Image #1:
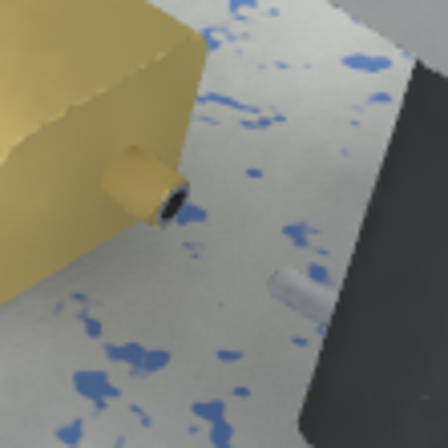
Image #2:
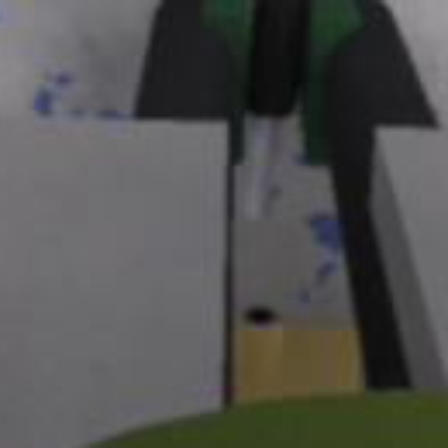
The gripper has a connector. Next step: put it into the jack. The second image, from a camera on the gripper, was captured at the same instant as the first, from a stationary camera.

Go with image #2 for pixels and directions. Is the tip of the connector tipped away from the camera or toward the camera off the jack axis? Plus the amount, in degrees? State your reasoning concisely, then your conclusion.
Tip at (256, 214)
30 mm back along its center line: (278, 28)
If it were straight, that would be at (266, 20)
The difference has a component of 6.8 px toward the camera
At about 2.34 px/mm, that's 6.8 / 2.34 = 2.9 mm
Its back end leans asin(2.9 / 30) = 6° that way, so its tip points away from the camera
Answer: Away, 6 deg
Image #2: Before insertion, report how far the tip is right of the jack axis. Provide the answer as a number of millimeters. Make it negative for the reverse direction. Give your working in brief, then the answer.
Tip at (256, 214), jack at (259, 316)
Gap along the axis ≈ 15.4 mm
Pushed straight in, it lands at (251, 308)
Its miss has a component of 8.3 px left
Scale that way ≈ 6.73 px/mm
Offset = 8.3 / 6.73 = 1.2 mm
Answer: -1.2
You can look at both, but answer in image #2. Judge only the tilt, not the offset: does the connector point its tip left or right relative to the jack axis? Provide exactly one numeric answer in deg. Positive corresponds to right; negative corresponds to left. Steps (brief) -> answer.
Tip at (256, 214)
30 mm back along its center line: (278, 28)
If it were straight, that would be at (266, 20)
The difference has a component of 12.8 px right
At about 7.19 px/mm, that's 12.8 / 7.19 = 1.8 mm
Its back end leans asin(1.8 / 30) = 3° that way, so its tip points left
Answer: -3
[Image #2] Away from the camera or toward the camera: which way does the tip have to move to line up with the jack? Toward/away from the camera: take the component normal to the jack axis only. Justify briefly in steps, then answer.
Image #2: tip at (256, 214), jack at (259, 316)
Image #1: tip at (275, 279), jack at (173, 205)
Let g be the gap along the axis, d the offset away from image #2's camera, and s the offset to the right in image #2
s ≈ -1.2 mm
In image #2 it looks 14.2 mm out along the axis: 0.85 g + 0.53 d = 14.2
In image #1 it looks 0.8 mm across the axis (down is positive): 0.78 d + 0.62 s = 0.8
Solving: g = 15.5 mm, d = 2.0 mm
Answer: Toward
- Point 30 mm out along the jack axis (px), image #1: (371, 333)
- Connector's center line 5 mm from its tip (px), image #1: (308, 298)
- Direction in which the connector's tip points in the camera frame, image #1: [-0.65, -0.50, 0.57]
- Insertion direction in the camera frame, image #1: [-0.69, -0.55, 0.47]
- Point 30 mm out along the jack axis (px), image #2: (269, 128)
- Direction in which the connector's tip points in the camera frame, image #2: [-0.12, 0.93, 0.34]
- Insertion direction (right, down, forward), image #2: [-0.06, 0.97, 0.25]
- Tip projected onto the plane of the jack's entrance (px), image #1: (175, 214)
